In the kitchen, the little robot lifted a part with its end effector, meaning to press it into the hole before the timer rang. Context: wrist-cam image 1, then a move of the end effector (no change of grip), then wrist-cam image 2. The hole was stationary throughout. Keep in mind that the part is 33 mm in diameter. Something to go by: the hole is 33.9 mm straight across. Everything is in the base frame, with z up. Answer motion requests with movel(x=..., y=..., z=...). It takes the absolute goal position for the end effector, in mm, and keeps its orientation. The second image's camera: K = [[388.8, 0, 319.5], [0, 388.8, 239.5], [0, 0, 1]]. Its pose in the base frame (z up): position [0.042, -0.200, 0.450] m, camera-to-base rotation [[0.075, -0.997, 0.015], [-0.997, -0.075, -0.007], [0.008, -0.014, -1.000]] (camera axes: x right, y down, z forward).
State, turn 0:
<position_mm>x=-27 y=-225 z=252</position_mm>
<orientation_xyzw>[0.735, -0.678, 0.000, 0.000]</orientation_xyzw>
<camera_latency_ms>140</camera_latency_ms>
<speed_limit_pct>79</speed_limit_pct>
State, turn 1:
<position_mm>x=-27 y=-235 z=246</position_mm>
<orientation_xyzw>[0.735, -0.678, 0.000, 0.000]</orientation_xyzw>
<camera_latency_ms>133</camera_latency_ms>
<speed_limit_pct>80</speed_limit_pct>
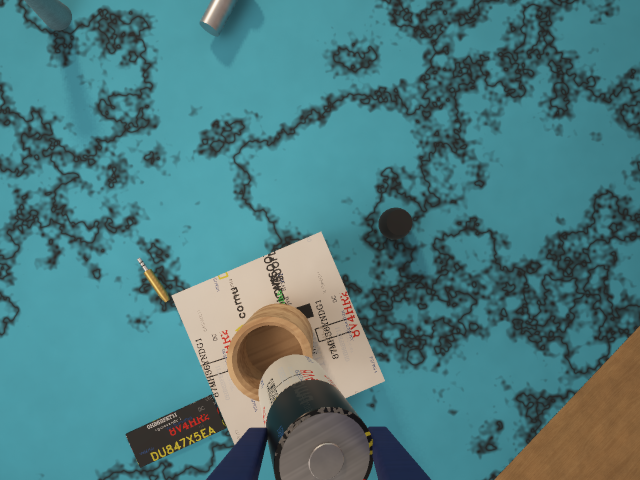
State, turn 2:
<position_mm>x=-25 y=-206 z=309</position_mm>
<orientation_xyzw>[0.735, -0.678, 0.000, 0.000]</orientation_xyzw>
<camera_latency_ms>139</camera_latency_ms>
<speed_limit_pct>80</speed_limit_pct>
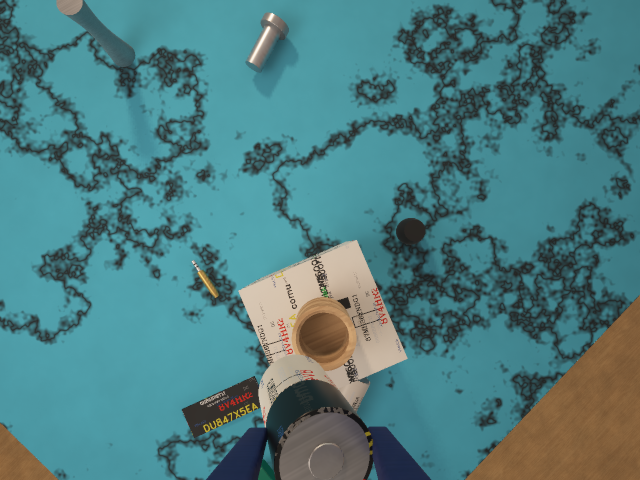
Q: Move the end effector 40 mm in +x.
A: movel(x=15, y=-206, z=309)

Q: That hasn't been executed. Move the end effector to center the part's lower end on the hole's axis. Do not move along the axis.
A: movel(x=-18, y=-221, z=309)
